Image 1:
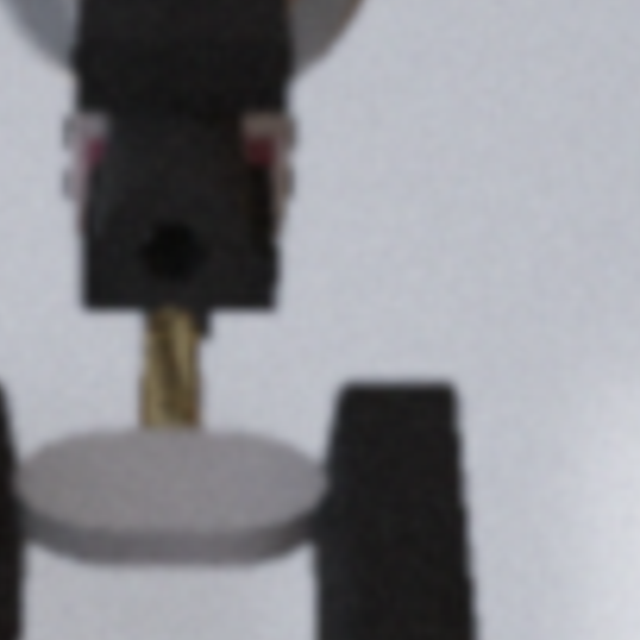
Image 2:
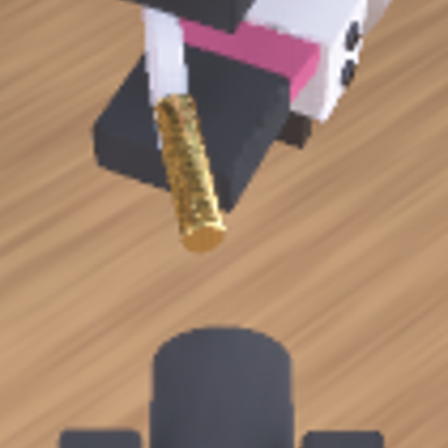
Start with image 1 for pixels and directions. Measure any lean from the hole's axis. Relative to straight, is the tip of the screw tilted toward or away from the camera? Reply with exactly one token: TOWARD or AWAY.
AWAY
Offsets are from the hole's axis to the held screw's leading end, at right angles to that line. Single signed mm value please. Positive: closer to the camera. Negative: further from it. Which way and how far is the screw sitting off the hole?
3
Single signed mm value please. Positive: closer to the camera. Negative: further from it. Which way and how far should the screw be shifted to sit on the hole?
-3
